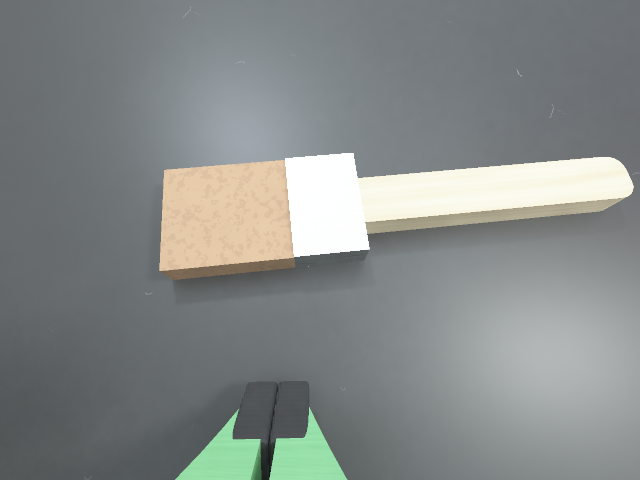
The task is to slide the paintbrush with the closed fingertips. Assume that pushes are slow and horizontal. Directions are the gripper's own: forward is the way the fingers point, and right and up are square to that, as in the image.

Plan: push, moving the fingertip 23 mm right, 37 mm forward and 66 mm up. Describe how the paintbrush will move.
It slides, and turns clockwise by about 15° (seen from above).
